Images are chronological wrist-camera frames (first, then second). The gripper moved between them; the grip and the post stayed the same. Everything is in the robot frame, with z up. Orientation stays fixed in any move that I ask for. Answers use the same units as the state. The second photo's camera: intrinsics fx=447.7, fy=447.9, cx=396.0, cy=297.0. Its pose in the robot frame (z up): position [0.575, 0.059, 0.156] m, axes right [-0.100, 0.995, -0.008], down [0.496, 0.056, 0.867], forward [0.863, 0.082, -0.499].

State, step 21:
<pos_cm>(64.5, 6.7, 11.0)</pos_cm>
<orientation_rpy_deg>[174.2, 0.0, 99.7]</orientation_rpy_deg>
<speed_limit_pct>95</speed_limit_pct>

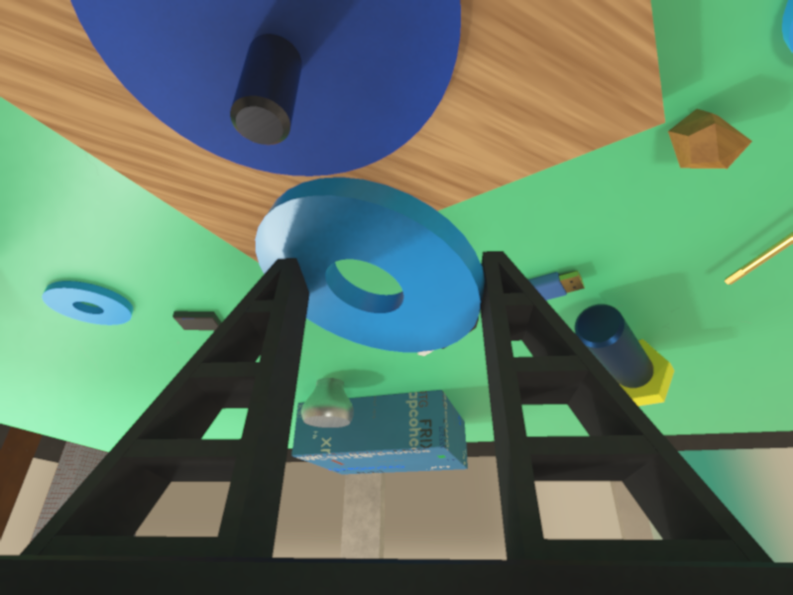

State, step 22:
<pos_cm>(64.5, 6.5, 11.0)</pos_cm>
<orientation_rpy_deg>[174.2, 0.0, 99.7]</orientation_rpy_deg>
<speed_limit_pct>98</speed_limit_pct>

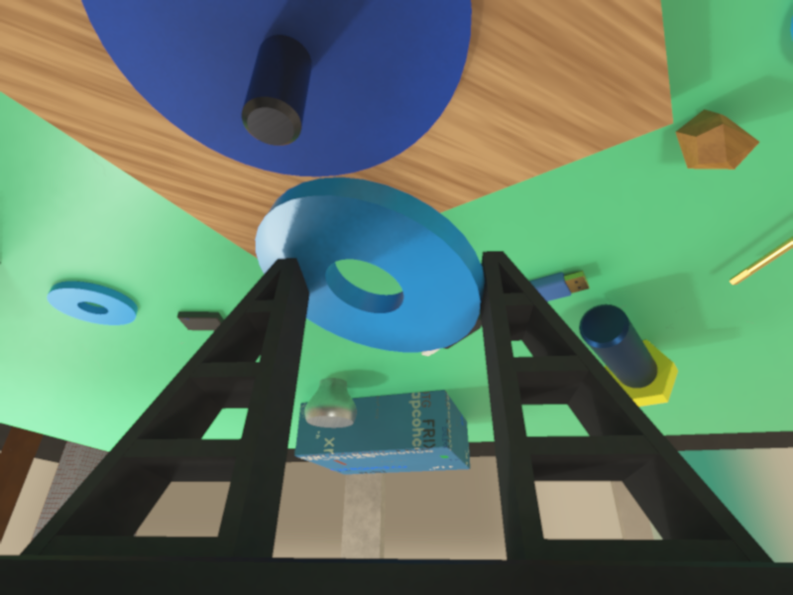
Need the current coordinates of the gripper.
(64.5, 6.5, 11.0)
